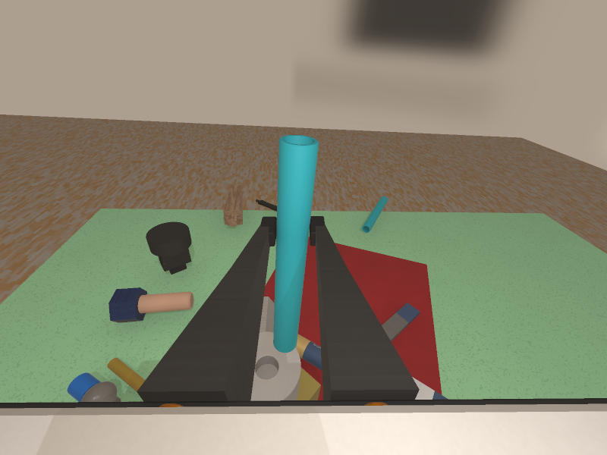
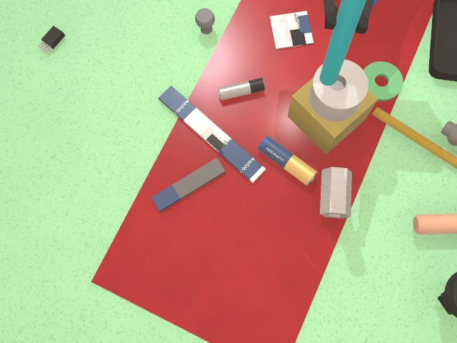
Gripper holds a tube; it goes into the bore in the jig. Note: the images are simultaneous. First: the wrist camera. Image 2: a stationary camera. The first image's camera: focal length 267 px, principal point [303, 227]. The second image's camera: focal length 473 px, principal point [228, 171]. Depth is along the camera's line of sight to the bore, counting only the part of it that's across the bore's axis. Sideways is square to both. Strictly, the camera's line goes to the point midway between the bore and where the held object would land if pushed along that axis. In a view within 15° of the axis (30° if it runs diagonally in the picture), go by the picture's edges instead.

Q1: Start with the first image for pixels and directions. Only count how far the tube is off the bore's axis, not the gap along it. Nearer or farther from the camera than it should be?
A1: farther

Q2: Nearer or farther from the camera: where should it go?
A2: nearer

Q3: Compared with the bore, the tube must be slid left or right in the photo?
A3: Left

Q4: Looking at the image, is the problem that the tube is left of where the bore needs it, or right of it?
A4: It's right of it.

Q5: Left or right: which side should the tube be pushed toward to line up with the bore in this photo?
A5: left
